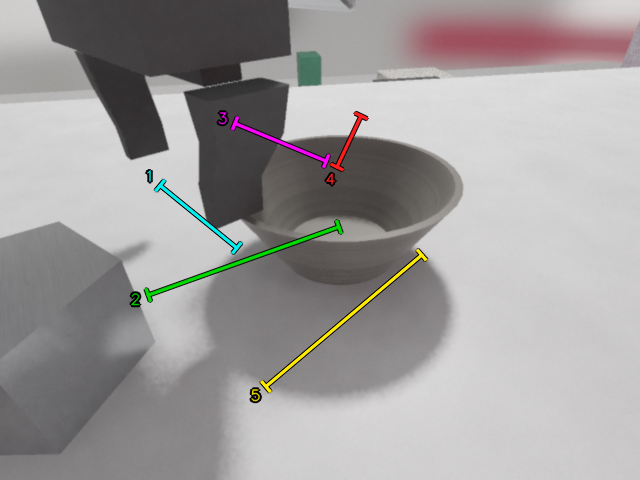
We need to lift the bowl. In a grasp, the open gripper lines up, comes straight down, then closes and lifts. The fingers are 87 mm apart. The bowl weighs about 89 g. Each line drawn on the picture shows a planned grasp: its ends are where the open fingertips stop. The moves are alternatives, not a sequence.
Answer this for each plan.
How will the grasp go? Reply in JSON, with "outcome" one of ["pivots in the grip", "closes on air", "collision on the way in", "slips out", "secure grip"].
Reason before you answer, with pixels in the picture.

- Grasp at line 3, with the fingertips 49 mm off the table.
Open fingertips: [234, 123] and [326, 161]
Way in: clear.
Between the pads: nothing. They close 5 mm short of it.
Answer: {"outcome": "closes on air"}

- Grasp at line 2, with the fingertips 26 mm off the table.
Open fingertips: [148, 295] and [338, 226]
Way in: a finger hits the pentagonal steel block at [104, 252].
Answer: {"outcome": "collision on the way in"}
